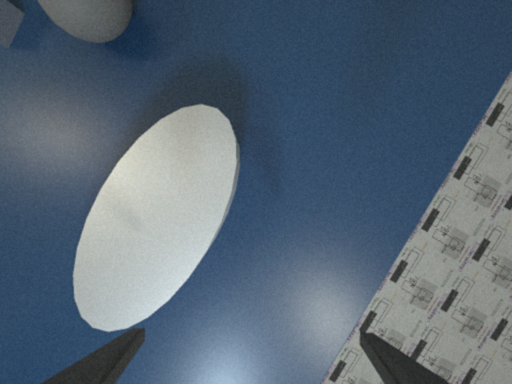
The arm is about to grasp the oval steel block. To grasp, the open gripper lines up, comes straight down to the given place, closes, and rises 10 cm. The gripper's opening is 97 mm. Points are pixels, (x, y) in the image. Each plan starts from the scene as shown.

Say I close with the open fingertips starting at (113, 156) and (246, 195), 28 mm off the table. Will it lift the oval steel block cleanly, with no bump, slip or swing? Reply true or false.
false

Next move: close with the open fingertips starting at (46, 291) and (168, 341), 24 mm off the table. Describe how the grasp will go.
It slips out as the fingers close.
